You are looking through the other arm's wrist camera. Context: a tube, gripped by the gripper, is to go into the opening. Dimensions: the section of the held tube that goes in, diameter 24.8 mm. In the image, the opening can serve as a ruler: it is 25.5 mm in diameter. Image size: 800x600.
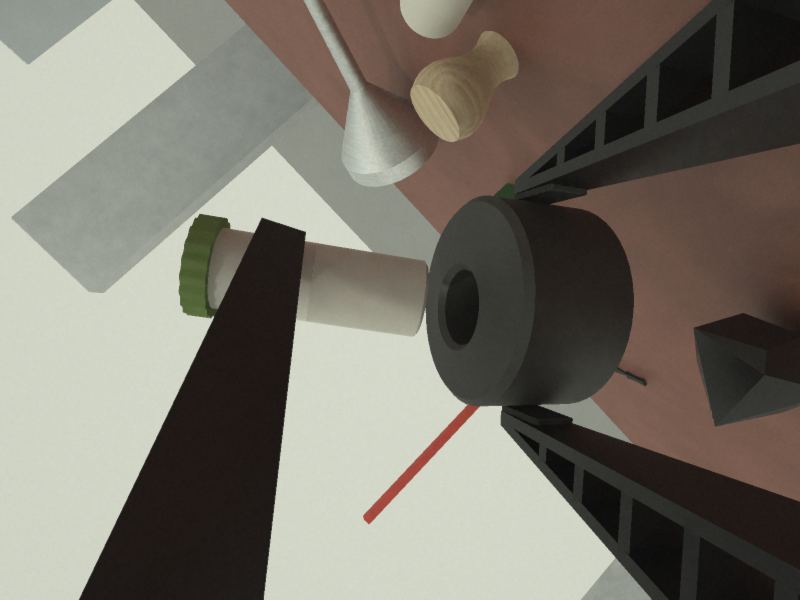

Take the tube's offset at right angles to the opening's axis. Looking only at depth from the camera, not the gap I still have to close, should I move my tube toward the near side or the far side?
Toward the far side.
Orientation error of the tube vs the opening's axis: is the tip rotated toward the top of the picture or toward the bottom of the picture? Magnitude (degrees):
down, 5 degrees
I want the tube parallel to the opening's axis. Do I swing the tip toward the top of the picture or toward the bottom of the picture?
up
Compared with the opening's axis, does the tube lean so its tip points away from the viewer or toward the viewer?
toward
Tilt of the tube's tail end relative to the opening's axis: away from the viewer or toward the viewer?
away
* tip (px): (420, 299)
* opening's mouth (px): (456, 306)
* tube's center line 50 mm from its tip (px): (262, 274)
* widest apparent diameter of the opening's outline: 76 px
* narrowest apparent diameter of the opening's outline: 35 px
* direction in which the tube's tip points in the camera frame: [0.98, 0.15, 0.13]
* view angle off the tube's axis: 81 degrees
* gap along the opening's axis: 14.9 mm
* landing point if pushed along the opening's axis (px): (461, 301)
